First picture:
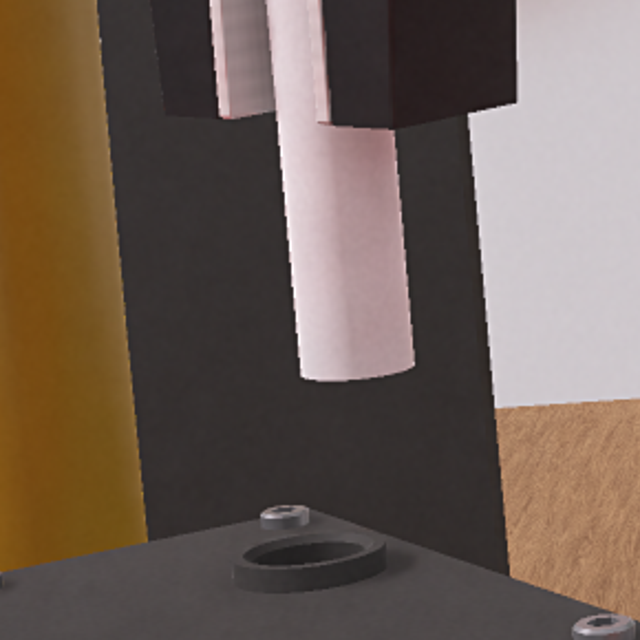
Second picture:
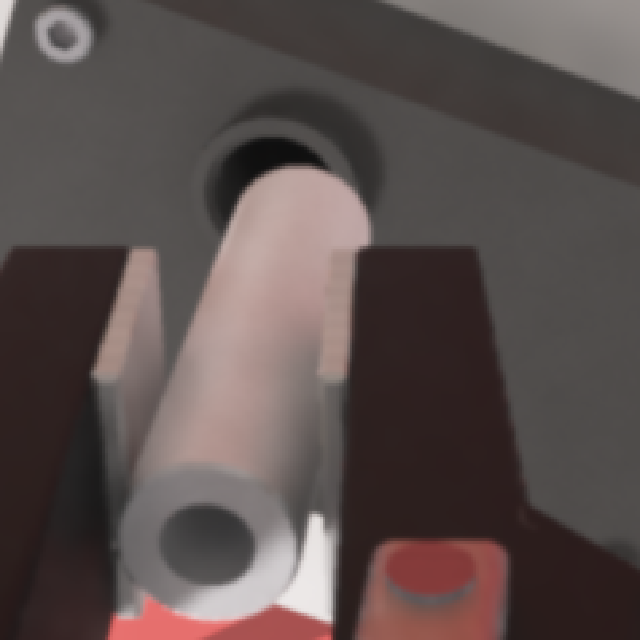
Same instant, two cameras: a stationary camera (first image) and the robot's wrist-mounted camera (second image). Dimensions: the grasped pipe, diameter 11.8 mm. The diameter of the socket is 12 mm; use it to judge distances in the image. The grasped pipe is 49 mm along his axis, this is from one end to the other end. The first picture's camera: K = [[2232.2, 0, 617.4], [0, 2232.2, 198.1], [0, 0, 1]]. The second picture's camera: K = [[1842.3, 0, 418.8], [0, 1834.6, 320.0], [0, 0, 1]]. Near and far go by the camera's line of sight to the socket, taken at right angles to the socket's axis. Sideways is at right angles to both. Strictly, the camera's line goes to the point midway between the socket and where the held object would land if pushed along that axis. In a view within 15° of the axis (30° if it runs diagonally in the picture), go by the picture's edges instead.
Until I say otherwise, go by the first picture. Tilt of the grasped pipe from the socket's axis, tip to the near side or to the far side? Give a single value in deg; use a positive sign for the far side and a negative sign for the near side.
+1
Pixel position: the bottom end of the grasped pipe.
(358, 369)
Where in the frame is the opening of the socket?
(308, 548)
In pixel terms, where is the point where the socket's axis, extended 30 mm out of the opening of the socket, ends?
(280, 265)
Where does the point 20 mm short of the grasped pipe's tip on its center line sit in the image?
(340, 178)
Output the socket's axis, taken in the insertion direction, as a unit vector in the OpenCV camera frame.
[0.09, 0.99, 0.08]
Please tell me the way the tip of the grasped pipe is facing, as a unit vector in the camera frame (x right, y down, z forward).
[0.08, 0.99, 0.11]
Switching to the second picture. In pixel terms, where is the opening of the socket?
(274, 197)
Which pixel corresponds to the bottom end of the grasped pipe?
(301, 230)
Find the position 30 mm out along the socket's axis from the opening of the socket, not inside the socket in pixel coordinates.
(218, 332)
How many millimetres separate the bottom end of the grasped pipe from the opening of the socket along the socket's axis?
18.5 mm
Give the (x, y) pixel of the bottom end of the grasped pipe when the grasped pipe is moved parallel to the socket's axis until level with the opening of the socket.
(328, 156)
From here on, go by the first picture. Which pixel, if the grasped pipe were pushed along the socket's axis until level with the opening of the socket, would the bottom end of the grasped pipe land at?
(374, 542)
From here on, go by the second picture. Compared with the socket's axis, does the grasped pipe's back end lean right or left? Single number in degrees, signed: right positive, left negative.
+1
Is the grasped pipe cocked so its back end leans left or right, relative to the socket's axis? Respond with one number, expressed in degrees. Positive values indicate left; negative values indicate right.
-1
